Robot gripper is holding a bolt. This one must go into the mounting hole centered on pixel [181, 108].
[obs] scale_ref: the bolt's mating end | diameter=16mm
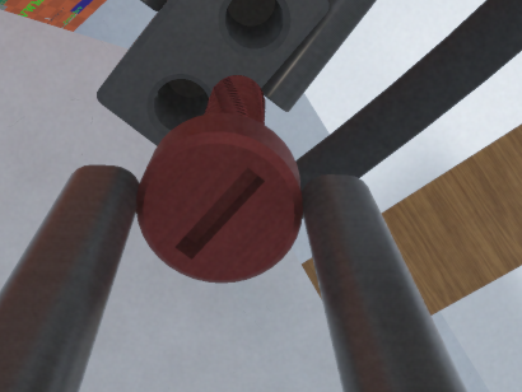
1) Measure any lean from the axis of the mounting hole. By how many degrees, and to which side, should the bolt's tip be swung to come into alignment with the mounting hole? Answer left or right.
2.9 degrees, left
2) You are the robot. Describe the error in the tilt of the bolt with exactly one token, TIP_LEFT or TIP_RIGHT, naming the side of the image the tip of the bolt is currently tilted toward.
TIP_RIGHT
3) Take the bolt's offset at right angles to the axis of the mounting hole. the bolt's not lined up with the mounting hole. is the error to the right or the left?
to the right
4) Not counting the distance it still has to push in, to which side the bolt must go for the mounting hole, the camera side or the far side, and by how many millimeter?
To the far side, 7.9 mm.
